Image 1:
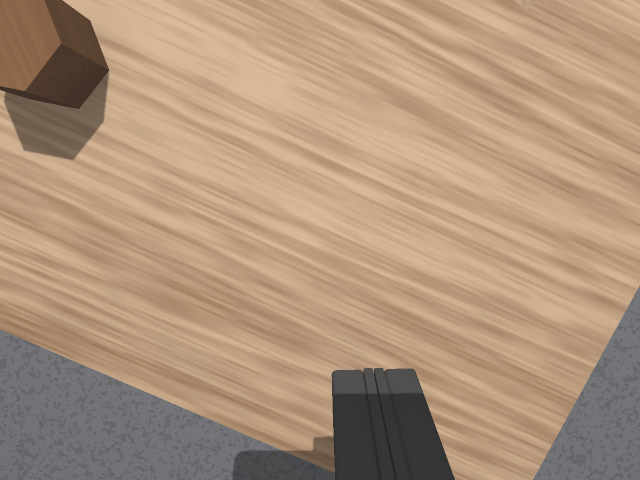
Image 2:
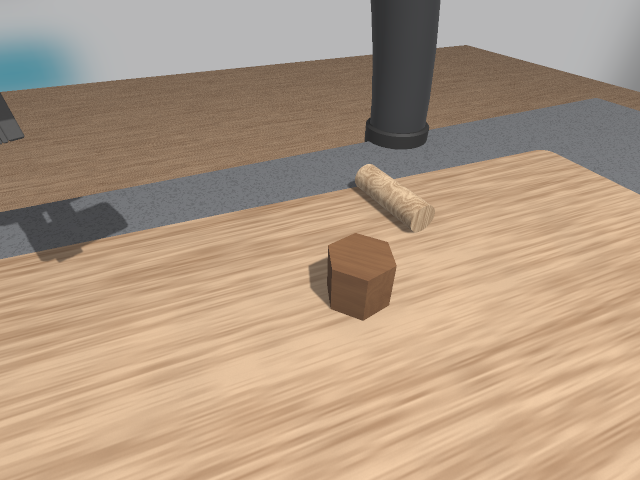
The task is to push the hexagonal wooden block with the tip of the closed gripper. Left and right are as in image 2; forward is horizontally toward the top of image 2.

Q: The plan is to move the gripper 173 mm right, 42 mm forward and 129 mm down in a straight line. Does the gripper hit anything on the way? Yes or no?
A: Yes
